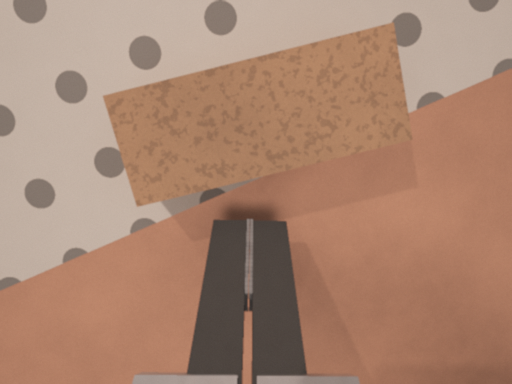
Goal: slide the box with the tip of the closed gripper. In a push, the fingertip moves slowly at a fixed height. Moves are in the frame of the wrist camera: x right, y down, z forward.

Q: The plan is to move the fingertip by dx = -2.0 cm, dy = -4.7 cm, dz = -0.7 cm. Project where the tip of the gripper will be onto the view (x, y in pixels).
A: (193, 96)

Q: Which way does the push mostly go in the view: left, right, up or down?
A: up

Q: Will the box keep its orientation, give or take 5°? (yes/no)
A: no
